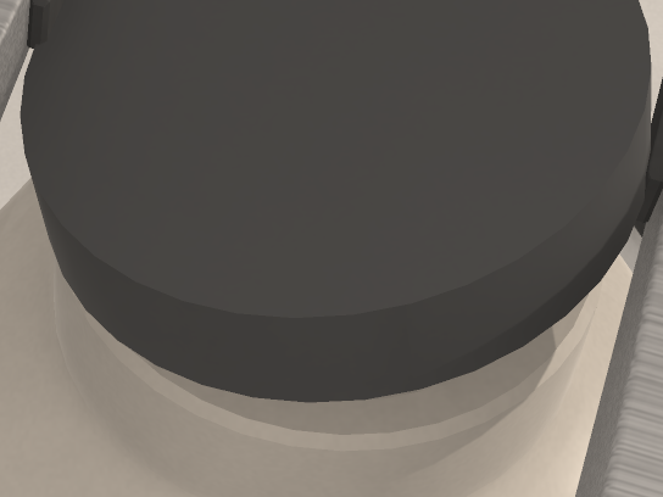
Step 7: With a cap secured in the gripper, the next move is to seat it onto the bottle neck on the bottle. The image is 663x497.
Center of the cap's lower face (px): (340, 163)
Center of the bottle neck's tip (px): (331, 213)
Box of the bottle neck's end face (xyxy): [69, 16, 597, 433]
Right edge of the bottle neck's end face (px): (596, 256)
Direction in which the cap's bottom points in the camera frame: [0.19, 0.58, 0.79]
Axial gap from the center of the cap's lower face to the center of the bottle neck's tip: 7.4 mm
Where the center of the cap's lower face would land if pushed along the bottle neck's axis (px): (331, 213)
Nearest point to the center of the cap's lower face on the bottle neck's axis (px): (340, 163)
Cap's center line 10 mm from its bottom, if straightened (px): (353, 91)
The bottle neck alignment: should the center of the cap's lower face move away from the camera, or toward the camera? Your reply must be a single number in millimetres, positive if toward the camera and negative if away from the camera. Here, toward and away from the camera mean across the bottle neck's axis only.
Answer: 0.0
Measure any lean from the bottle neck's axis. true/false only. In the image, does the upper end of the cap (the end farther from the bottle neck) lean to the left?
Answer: true
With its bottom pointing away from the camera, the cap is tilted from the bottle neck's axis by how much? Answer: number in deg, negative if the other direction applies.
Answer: -1
